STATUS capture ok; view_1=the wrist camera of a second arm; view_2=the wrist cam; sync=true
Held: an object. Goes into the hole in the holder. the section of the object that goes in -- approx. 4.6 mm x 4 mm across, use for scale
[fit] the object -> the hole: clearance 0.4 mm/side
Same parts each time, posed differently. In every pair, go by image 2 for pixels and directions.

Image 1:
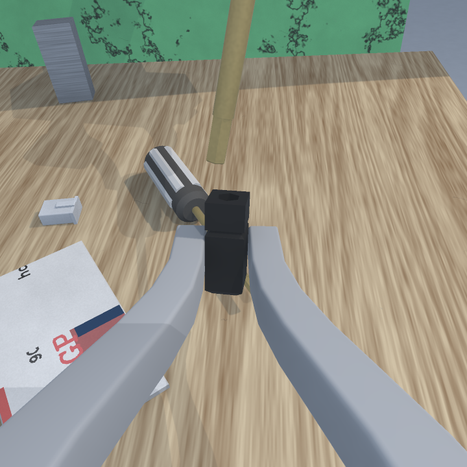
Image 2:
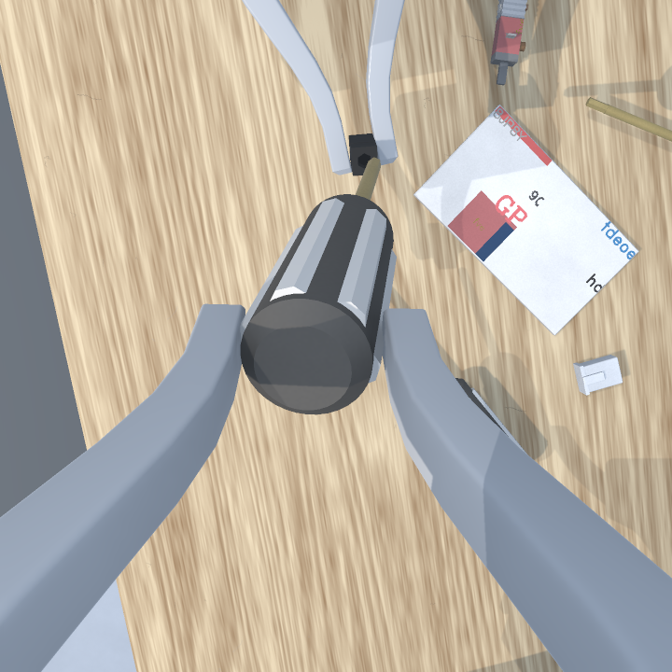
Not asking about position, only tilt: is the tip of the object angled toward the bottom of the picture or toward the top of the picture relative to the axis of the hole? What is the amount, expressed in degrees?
0.2° up
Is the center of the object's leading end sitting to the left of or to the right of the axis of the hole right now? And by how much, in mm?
2.9 mm right
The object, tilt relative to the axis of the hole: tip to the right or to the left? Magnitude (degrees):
9.1° right
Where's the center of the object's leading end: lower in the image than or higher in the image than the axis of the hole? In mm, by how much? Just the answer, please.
1.1 mm higher
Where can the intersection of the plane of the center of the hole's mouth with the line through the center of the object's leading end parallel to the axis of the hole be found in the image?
[372, 158]

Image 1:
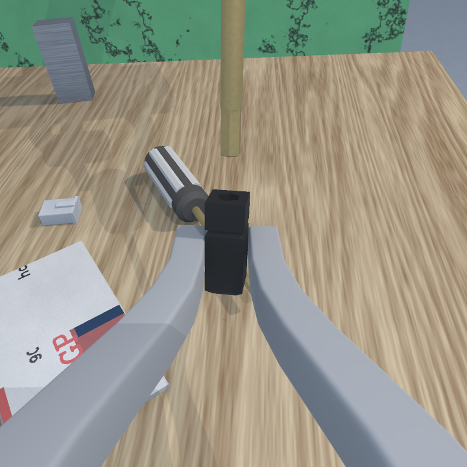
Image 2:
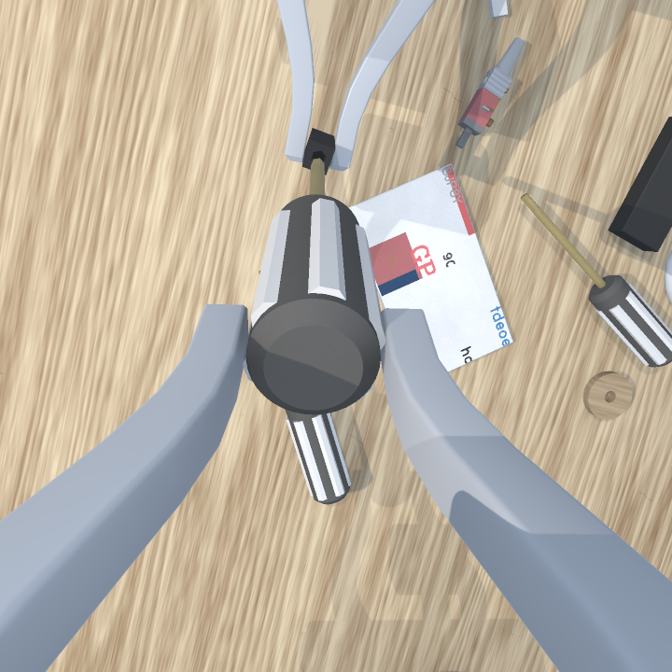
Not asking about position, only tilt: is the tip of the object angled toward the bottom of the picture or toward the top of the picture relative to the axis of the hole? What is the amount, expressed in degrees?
0.5° down
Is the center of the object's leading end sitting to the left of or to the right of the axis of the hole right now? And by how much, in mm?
0.2 mm left
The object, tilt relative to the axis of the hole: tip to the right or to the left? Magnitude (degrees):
0.4° left
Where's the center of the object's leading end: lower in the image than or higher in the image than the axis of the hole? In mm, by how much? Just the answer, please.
0.2 mm higher
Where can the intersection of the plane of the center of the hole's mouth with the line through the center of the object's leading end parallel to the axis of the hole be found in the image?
[318, 157]

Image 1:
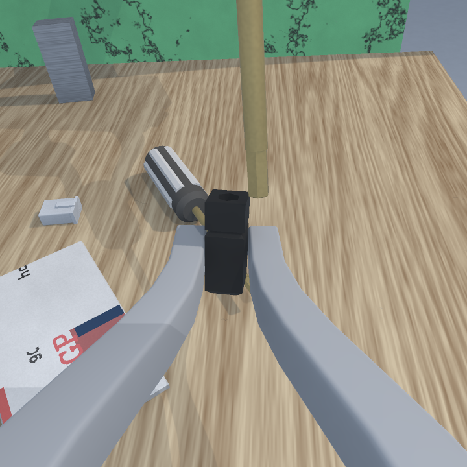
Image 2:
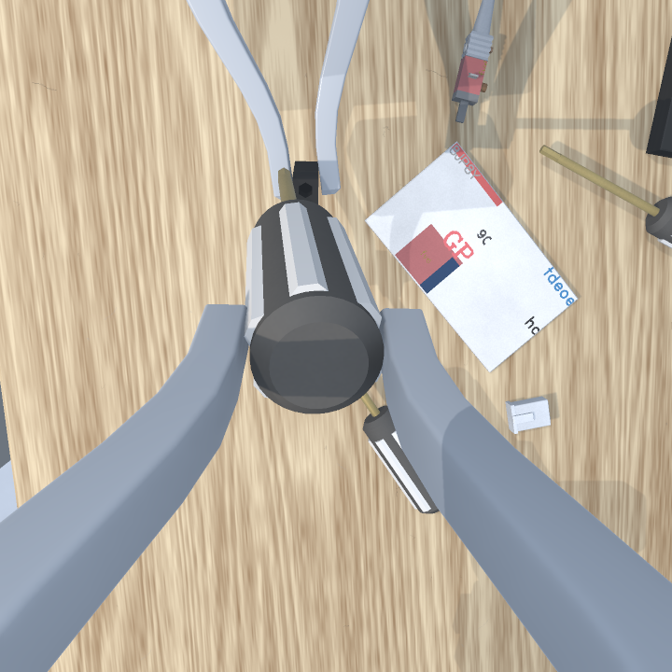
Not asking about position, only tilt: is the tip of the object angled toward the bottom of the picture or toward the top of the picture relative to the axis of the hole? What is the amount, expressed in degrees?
1.5° down
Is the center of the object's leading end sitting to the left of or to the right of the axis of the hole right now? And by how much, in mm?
7.2 mm left
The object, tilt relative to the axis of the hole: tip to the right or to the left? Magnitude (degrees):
5.4° left
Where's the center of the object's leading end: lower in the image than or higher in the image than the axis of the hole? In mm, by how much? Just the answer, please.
6.5 mm higher
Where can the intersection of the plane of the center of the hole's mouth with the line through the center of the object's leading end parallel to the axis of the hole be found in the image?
[284, 171]

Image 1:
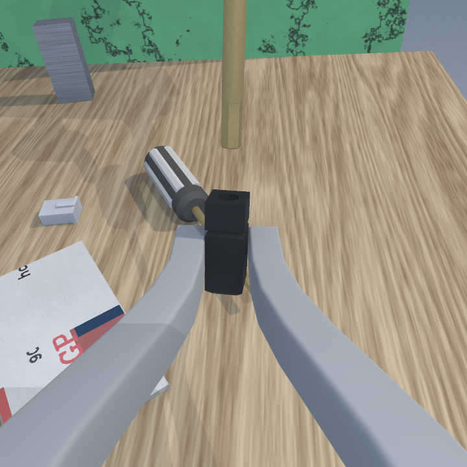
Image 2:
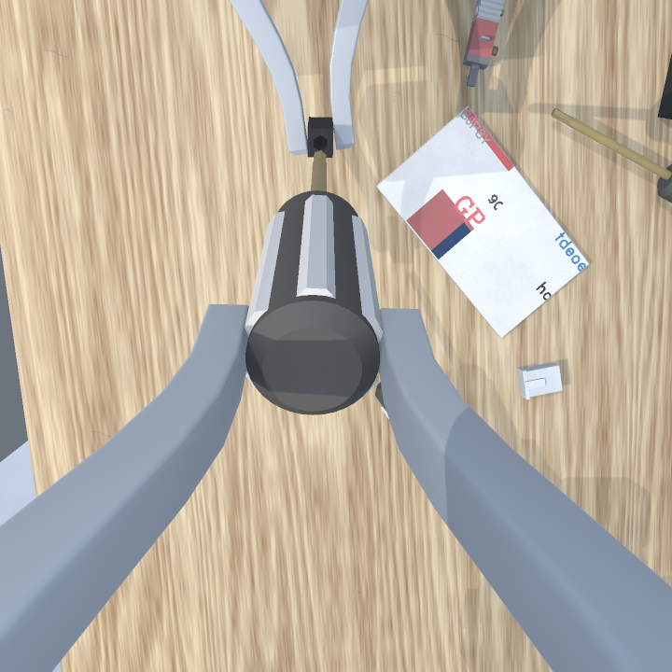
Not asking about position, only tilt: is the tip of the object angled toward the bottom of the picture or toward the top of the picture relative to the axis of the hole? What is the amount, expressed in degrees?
0.6° up
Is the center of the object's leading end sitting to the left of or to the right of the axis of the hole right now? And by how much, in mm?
0.1 mm left
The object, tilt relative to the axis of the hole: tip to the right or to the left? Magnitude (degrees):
0.2° right
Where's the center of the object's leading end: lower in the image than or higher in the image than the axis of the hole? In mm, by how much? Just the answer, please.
2.1 mm lower
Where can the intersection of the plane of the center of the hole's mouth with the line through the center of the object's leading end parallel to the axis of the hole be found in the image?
[320, 149]

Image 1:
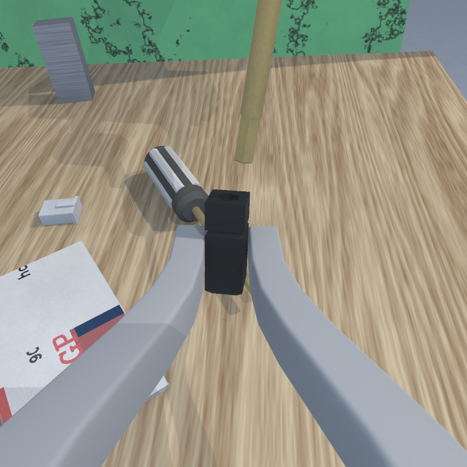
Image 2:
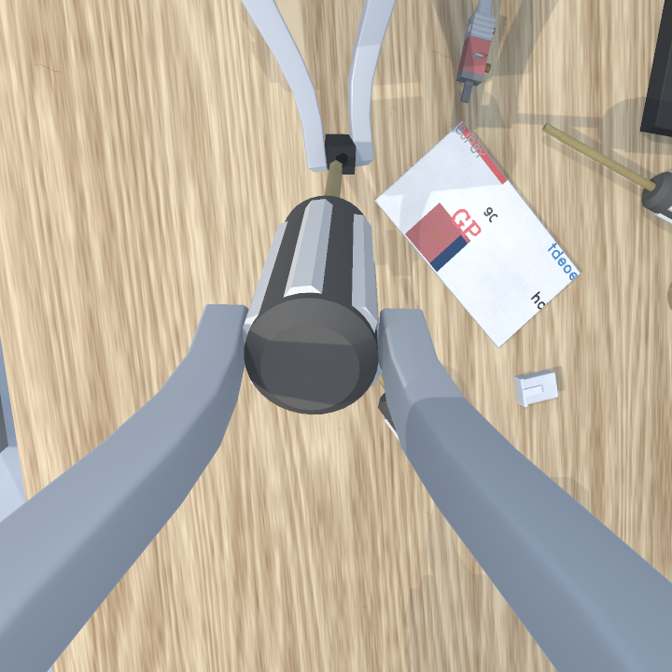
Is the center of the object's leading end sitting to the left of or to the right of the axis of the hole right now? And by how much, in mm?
3.2 mm left
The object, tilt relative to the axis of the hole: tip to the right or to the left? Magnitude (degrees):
7.2° right
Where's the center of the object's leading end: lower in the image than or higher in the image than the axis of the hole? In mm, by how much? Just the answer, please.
0.1 mm lower
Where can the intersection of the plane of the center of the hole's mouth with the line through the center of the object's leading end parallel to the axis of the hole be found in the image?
[333, 160]

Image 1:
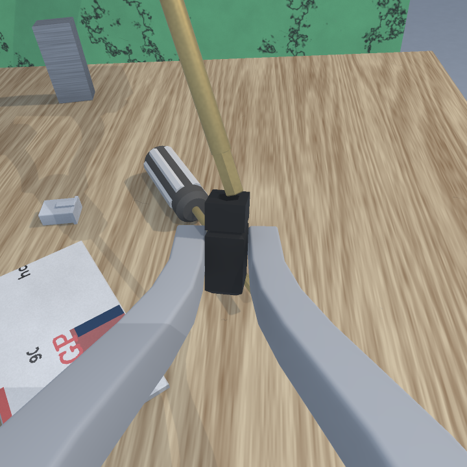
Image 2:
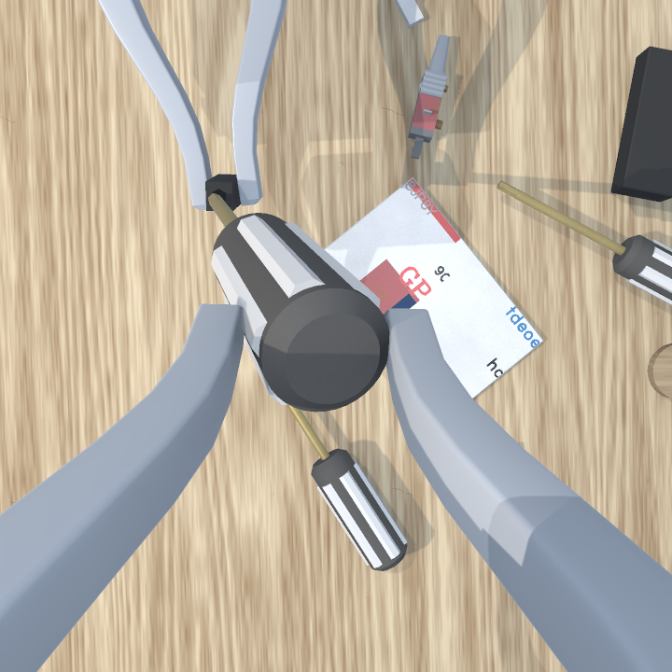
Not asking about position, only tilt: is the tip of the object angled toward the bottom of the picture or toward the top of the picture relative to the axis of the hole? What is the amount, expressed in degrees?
2.2° up
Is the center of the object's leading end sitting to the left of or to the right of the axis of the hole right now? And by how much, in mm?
1.5 mm left
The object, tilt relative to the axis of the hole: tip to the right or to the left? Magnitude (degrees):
19.6° left
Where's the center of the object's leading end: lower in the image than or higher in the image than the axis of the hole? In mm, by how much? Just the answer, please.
0.8 mm lower
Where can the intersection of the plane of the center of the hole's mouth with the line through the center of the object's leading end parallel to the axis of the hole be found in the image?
[214, 199]
